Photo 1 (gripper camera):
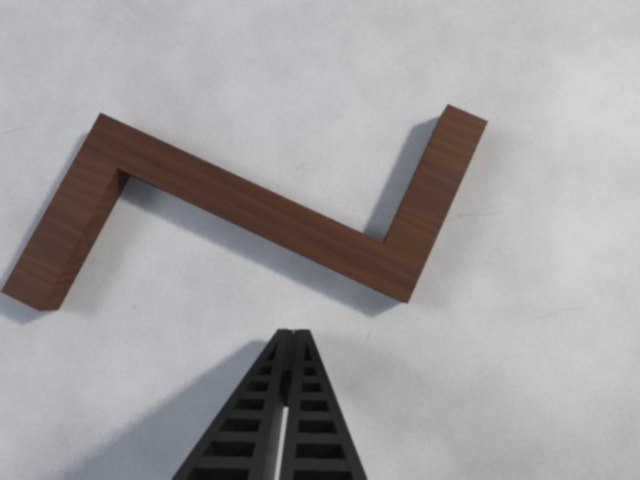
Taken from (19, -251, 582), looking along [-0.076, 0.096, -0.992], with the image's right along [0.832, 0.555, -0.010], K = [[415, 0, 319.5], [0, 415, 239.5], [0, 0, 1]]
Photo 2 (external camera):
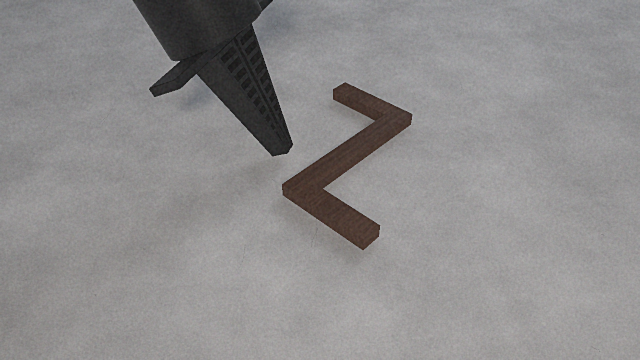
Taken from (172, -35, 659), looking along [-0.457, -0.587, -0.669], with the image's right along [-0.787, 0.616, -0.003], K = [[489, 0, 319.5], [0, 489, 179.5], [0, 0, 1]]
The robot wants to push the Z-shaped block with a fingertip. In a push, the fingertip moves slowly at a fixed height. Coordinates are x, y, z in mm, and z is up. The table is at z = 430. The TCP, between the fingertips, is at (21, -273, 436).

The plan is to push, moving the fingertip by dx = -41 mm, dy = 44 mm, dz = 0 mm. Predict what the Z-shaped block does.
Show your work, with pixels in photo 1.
The push goes from (294, 346) to (268, 178).
In photo 1, it goes mostly up.
The center of mass is at (251, 207).
The push's line passes right of the center of mass.
Pushing up, right of the center of mass, turns it counterclockwise.
Answer: It slides, and turns counterclockwise by about 20° (seen from above).

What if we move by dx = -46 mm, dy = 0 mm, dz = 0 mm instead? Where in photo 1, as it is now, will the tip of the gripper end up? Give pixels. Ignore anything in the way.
(185, 271)

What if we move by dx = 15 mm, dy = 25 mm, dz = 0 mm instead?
(370, 311)
